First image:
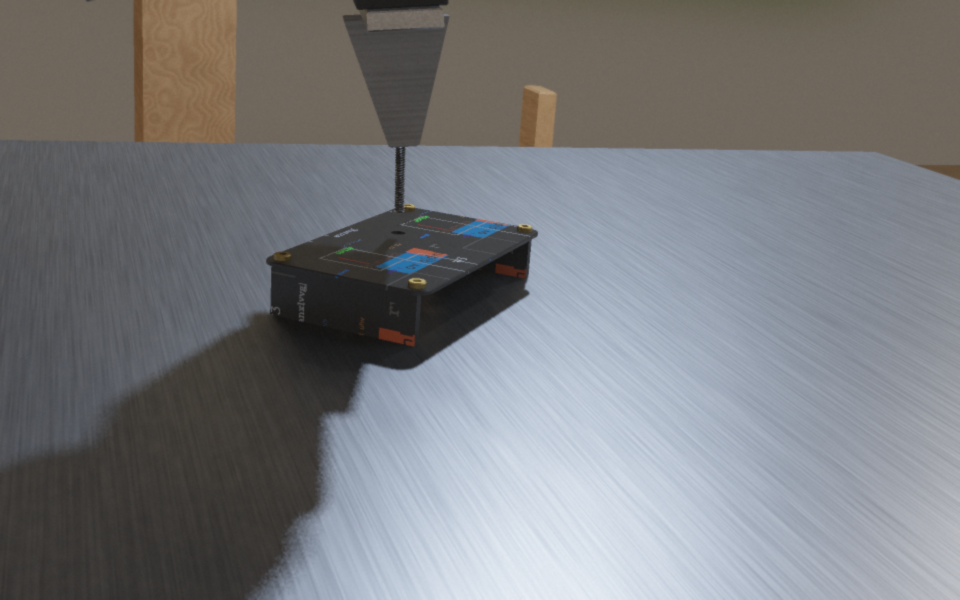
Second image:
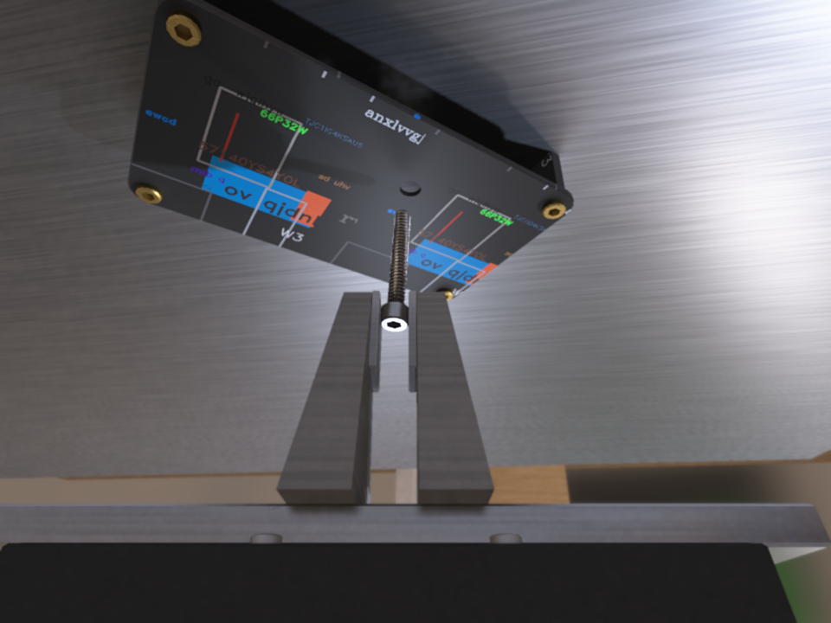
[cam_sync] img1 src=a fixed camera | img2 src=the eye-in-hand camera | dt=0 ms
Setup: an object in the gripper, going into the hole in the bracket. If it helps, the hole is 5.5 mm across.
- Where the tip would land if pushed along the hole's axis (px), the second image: (403, 188)

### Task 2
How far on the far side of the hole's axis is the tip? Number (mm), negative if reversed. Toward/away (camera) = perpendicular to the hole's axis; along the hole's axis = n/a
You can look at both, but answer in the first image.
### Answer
-2
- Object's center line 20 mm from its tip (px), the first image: (400, 158)
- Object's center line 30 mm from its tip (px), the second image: (394, 319)
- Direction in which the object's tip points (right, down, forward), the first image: [-0.04, 0.94, 0.33]
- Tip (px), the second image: (402, 214)
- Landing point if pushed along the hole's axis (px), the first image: (398, 233)
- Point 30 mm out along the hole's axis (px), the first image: (402, 153)
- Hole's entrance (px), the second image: (410, 189)
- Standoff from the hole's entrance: 9 mm
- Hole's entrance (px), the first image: (398, 232)
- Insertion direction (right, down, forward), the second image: [0.02, -0.87, 0.50]

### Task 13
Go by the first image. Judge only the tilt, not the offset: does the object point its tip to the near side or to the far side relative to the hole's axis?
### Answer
Far side
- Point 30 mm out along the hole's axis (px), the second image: (407, 288)
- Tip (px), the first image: (399, 211)
